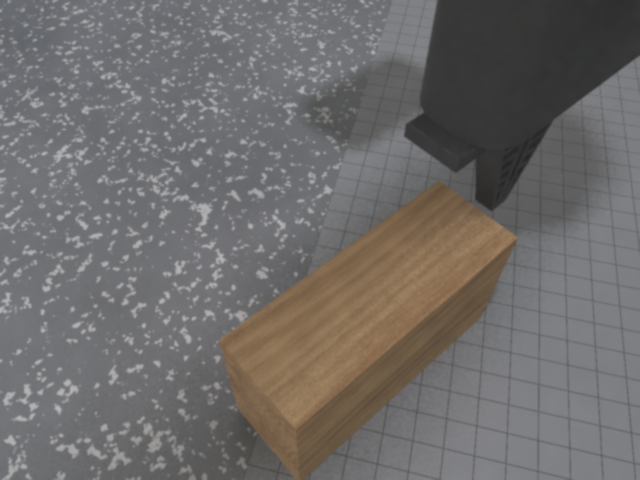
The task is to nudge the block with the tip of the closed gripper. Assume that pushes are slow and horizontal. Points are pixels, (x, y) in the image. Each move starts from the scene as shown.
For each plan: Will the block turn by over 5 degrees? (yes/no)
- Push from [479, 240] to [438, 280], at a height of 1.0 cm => no
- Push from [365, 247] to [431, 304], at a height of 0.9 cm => yes
